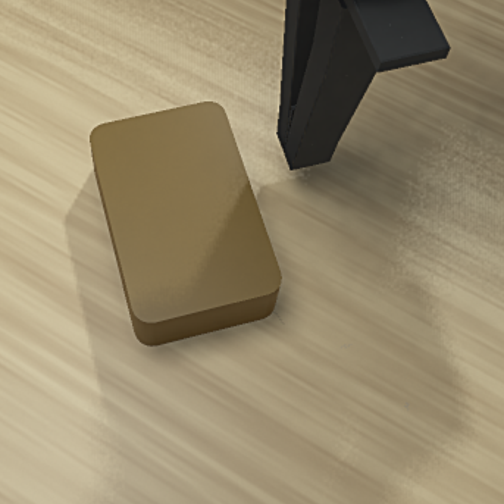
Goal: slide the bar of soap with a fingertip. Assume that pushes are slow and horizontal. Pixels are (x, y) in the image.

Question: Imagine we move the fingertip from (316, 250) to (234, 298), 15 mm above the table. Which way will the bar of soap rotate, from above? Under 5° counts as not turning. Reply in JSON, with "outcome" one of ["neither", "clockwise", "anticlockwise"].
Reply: {"outcome": "clockwise"}

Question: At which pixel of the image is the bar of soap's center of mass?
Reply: (181, 219)

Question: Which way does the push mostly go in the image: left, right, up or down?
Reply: left
